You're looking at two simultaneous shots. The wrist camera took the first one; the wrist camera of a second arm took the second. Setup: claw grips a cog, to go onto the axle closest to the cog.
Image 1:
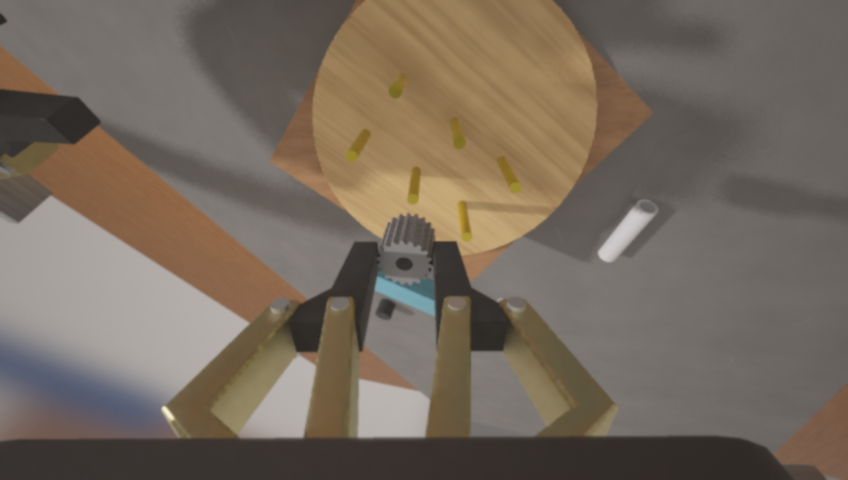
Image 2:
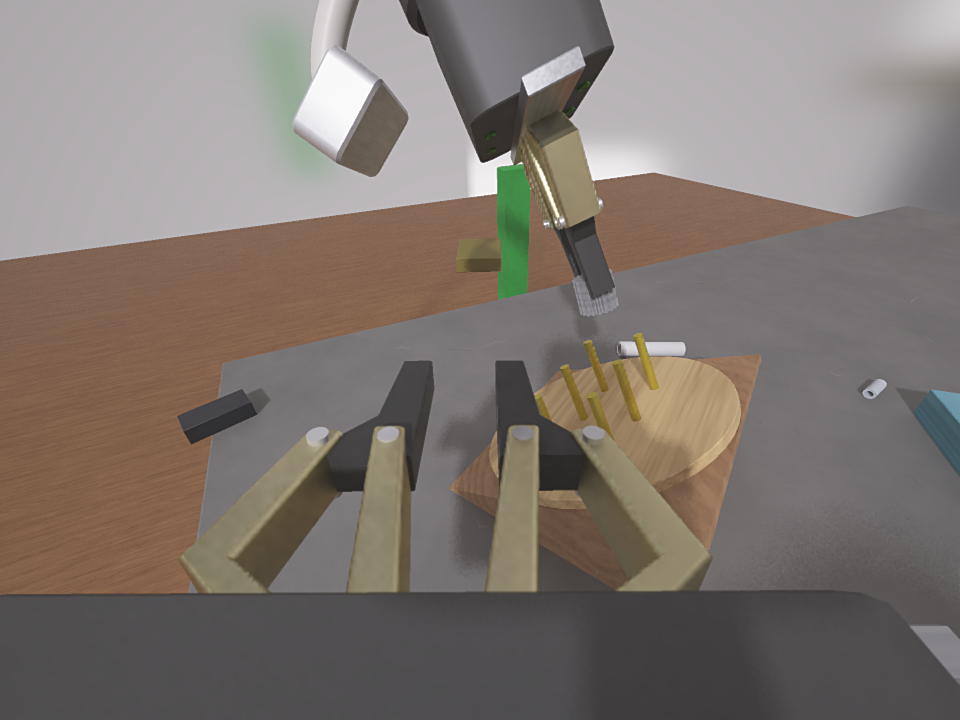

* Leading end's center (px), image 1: (410, 234)
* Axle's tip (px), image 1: (412, 199)
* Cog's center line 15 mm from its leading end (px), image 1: (405, 259)
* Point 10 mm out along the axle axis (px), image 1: (411, 209)
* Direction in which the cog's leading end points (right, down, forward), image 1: [0.09, -0.59, 0.80]
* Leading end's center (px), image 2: (599, 308)
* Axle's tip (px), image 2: (617, 361)
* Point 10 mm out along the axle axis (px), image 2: (611, 345)
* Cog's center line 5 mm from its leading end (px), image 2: (597, 299)
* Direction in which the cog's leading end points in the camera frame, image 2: [0.31, 0.88, 0.36]
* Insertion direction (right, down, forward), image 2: [0.39, 0.87, 0.29]
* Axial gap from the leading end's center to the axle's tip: 31 mm
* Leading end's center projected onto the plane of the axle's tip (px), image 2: (617, 361)
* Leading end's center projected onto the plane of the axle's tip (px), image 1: (414, 199)
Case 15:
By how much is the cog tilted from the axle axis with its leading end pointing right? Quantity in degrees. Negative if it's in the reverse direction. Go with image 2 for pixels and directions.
-5
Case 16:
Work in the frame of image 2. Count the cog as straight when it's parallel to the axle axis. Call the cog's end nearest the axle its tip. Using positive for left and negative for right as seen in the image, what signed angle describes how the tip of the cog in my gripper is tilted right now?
5°
